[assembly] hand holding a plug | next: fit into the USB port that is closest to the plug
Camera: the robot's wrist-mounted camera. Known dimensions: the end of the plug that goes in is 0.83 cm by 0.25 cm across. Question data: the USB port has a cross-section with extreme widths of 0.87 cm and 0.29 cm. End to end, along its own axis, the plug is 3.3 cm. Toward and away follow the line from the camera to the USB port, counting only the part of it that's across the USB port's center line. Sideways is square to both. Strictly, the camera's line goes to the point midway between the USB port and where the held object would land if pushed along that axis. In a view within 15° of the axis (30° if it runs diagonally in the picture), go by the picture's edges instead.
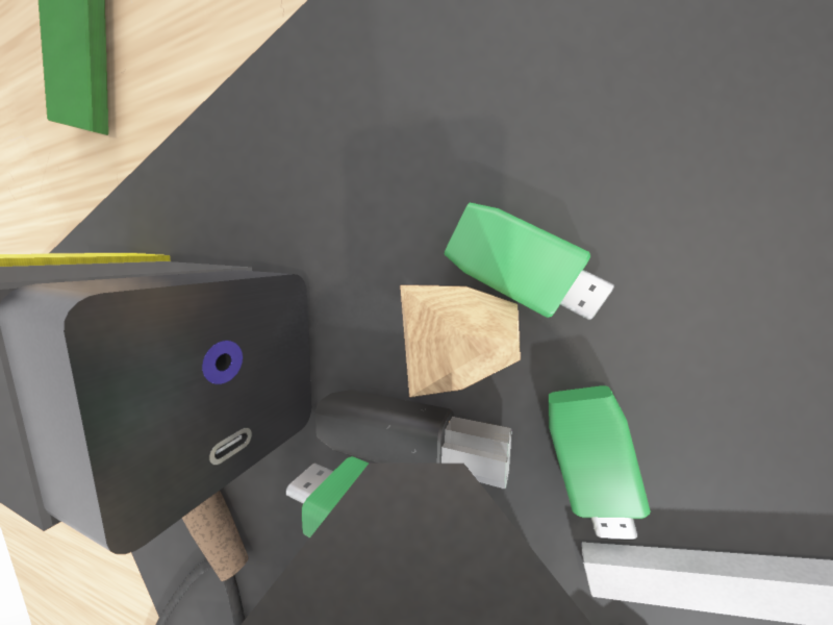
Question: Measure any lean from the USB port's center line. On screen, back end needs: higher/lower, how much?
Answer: Higher, 4°
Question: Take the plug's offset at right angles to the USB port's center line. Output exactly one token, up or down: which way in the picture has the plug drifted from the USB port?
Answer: down
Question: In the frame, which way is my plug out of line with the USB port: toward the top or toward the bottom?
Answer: bottom
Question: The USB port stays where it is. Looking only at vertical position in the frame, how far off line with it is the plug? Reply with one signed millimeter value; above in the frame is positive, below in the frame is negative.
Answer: -2 mm
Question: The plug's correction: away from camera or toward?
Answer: Away from the camera.
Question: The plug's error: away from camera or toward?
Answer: Toward the camera.
